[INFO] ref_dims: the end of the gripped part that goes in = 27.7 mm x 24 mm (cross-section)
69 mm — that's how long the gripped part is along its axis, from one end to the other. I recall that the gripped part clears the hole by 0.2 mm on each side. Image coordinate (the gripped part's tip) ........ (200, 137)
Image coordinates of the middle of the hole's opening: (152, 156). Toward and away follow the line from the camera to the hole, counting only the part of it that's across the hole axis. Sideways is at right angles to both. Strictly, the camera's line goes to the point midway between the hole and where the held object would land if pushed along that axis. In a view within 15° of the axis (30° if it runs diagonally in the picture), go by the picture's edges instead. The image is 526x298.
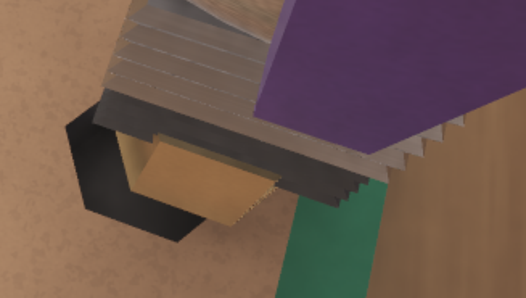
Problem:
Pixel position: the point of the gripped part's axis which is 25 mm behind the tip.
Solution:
(257, 55)
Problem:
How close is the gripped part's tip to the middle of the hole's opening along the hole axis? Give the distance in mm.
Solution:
10.4 mm
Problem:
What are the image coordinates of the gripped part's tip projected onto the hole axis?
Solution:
(169, 126)
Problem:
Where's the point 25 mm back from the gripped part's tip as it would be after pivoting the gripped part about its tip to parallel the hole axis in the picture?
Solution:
(257, 46)
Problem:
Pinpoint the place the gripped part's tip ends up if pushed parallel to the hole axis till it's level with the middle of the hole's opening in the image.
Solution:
(181, 167)
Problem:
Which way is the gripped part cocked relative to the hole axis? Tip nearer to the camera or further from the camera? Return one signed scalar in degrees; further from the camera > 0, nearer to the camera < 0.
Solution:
+2.4
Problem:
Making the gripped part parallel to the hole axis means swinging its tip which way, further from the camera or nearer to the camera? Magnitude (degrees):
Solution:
Nearer, 2.4°
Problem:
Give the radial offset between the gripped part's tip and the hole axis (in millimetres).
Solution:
4.5 mm
